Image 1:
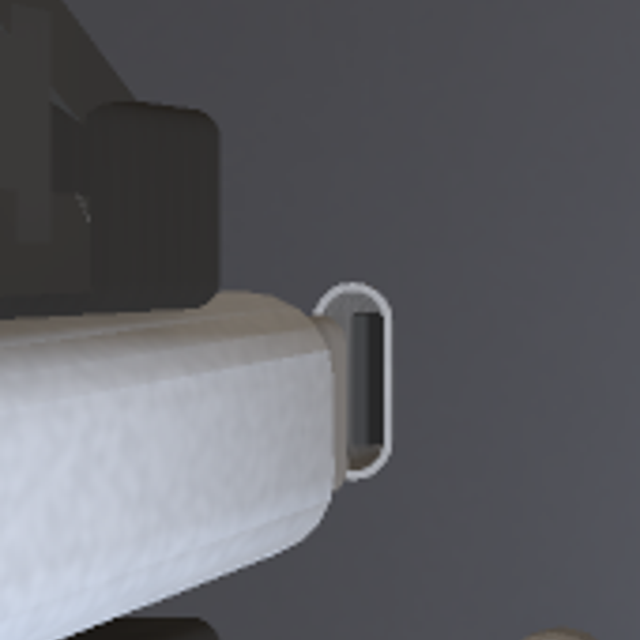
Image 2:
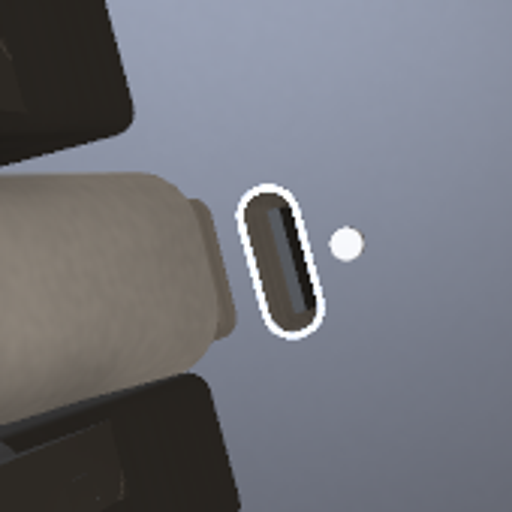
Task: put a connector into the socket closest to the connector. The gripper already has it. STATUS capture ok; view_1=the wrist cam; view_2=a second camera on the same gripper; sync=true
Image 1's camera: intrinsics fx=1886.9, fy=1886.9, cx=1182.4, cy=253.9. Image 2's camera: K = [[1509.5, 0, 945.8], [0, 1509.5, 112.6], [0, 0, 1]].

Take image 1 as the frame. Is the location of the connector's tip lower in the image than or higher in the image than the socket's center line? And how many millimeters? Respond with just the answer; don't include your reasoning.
Lower, 0.8 mm
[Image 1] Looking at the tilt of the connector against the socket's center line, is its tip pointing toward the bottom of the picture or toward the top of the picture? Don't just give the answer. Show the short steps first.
Tip at (321, 404)
20 mm back along its center line: (60, 468)
If it were straight, that would be at (63, 449)
The difference has a component of 18.5 px toward the bottom of the picture
At about 28.32 px/mm, that's 18.5 / 28.32 = 0.7 mm
Its tail end leans asin(0.7 / 20) = 2° that way, so its tip points toward the top of the picture
Answer: Up
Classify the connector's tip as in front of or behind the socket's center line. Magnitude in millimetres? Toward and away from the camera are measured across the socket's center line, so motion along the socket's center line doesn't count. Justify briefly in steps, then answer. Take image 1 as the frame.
Image 1: tip at (321, 404), socket at (353, 381)
Image 2: tip at (204, 268), socket at (281, 261)
Let g be the gap along the axis, d the offset away from image 1's camera, and s the offset downward in image 1
s ≈ 0.8 mm
In image 1 it looks 1.5 mm out along the axis: 0.41 g + 0.91 d - 0.01 s = 1.5
In image 2 it looks 4.0 mm out along the axis: 0.41 g - 0.89 d + 0.19 s = 4.0
Solving: g = 6.6 mm, d = -1.3 mm
Answer: In front, 1.3 mm
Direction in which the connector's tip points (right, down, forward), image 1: [0.00, -0.03, 1.00]
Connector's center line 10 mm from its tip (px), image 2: (107, 282)
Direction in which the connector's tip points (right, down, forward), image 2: [0.00, 0.03, 1.00]
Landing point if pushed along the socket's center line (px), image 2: (256, 257)
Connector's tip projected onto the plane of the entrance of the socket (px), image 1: (381, 394)
